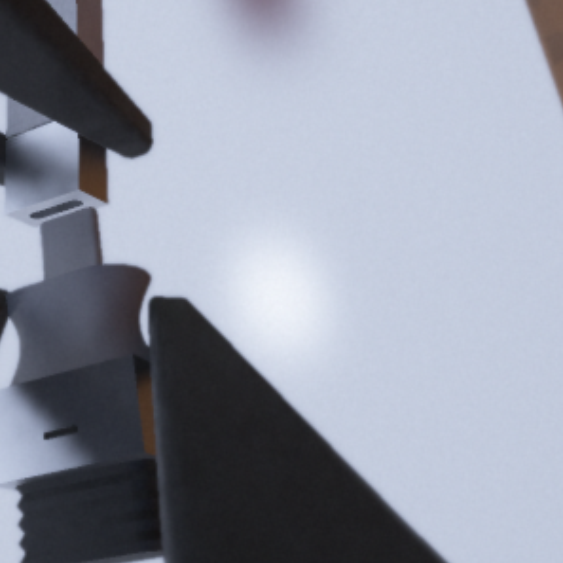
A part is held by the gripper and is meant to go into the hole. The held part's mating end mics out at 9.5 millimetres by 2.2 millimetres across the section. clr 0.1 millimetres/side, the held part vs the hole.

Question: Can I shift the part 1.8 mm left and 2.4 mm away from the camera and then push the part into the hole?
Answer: No. Tilt the part's tail end 4° left and 4° away from the camera, pivoting on its tip. Roll it 8° counterclockwise, as seen from its tail end. Then make that move, and slide it straight in.
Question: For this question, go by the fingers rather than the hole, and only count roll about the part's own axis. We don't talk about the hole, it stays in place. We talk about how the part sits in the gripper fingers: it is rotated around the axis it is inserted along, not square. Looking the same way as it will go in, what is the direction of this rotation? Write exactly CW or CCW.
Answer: CCW
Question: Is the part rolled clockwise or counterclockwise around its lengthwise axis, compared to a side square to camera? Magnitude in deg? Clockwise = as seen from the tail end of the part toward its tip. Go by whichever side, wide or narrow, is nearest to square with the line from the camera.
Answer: Counterclockwise, 28°
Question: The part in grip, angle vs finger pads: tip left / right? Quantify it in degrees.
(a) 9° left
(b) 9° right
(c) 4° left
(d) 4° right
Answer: a
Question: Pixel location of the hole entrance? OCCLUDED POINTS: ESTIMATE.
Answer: (55, 209)
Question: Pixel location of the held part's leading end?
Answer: (68, 217)
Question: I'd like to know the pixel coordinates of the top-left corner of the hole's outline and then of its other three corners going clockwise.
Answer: (26, 215), (75, 198), (86, 204), (36, 219)
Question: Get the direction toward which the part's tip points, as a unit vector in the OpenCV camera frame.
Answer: [-0.09, -0.86, 0.50]
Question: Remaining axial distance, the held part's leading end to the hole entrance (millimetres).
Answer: 2.2 mm
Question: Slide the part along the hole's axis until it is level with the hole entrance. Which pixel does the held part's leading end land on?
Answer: (68, 203)
